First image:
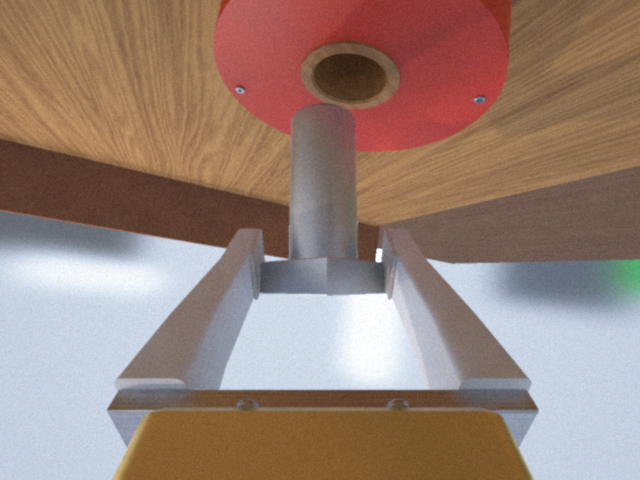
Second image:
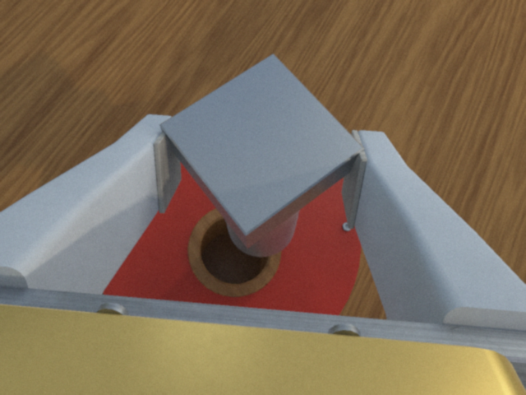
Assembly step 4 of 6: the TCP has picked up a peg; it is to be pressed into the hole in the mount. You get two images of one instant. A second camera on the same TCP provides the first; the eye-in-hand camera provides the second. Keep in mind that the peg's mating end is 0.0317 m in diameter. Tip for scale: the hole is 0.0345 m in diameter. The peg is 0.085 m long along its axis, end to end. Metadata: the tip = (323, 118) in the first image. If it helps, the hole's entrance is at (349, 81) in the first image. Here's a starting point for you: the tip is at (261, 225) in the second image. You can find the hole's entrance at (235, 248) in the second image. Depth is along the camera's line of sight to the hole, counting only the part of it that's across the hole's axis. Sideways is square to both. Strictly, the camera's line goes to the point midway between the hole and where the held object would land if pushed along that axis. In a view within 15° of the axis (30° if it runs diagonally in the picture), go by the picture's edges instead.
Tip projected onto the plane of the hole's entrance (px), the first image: (327, 90)

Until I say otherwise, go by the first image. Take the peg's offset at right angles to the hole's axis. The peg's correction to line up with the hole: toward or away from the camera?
Toward

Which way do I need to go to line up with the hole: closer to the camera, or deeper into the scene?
Closer to the camera.
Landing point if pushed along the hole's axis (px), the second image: (257, 233)
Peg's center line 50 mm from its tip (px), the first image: (323, 218)
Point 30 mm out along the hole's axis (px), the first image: (341, 140)

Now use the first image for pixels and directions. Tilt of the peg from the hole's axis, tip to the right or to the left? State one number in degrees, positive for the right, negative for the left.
-8

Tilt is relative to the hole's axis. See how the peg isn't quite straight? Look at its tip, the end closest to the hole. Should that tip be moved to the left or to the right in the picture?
Right
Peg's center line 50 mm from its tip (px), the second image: (261, 183)

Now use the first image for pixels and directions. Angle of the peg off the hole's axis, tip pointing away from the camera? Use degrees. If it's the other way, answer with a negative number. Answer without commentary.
0
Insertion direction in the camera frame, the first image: [0.13, -0.98, 0.16]

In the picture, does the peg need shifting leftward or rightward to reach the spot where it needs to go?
It needs shifting rightward.

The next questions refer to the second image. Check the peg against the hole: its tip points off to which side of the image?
Right

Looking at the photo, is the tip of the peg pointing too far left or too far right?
It's pointing too far right.

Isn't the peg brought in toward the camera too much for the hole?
No

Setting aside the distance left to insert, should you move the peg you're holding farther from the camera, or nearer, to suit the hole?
Nearer
